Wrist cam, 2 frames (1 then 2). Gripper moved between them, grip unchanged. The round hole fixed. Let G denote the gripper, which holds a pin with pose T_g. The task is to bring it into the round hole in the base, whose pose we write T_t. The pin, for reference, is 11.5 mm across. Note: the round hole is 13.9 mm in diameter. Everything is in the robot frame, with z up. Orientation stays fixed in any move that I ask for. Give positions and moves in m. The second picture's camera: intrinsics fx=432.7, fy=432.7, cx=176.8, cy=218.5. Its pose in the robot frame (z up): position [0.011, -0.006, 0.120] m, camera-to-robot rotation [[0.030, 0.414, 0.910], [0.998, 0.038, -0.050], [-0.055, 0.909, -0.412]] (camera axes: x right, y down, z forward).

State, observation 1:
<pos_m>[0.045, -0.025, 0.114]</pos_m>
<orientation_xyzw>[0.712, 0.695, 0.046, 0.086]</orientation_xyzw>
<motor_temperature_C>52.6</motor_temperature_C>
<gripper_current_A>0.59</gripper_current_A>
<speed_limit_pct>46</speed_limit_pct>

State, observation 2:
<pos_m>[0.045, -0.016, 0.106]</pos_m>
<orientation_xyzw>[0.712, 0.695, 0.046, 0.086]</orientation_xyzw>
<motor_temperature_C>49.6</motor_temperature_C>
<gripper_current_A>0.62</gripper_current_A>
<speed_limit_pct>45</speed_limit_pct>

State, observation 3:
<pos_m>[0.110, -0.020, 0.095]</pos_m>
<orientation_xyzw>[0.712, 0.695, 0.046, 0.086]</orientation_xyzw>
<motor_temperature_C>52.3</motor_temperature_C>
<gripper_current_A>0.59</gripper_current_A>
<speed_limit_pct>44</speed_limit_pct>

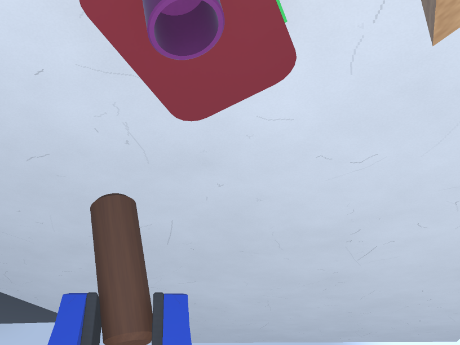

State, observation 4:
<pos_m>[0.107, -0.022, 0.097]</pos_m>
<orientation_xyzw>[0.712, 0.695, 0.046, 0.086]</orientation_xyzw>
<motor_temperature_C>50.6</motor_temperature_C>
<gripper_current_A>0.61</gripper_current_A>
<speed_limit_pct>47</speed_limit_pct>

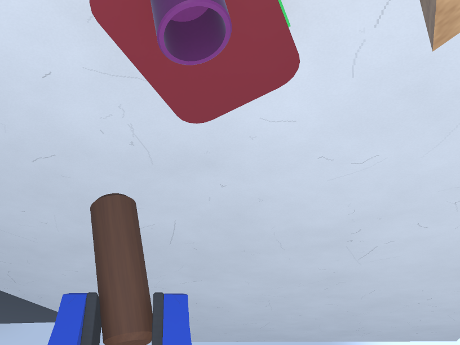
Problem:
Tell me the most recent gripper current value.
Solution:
0.61 A
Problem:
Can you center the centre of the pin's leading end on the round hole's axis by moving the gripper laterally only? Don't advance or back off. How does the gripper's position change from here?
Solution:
[-0.029, 0.024, -0.008]
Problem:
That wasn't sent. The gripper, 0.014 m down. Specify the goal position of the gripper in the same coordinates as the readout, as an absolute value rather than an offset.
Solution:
[0.107, -0.022, 0.083]
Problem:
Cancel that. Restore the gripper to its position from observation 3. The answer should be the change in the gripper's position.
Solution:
[0.003, 0.002, -0.002]
